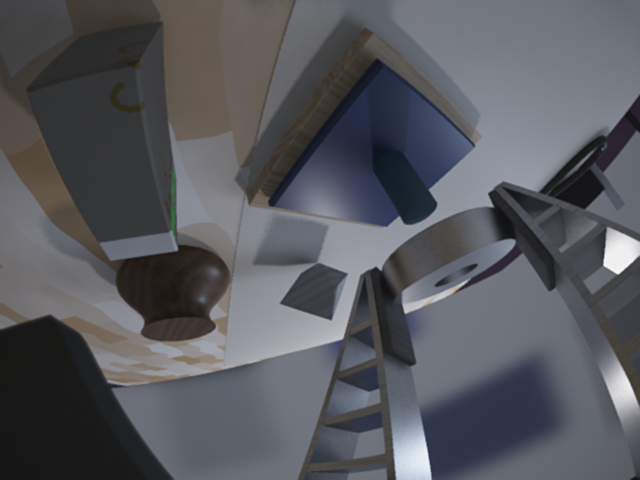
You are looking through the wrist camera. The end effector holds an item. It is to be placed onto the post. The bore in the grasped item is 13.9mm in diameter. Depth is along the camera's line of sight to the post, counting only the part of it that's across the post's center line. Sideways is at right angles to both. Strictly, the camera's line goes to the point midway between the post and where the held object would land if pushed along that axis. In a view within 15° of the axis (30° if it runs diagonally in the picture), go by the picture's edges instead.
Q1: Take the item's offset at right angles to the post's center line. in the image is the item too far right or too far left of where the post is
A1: too far right

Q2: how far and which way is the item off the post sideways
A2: 1 mm right

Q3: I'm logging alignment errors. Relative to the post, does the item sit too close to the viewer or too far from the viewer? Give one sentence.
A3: It sits too far from the viewer.

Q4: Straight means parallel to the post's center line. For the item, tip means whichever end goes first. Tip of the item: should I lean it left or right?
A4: Left.
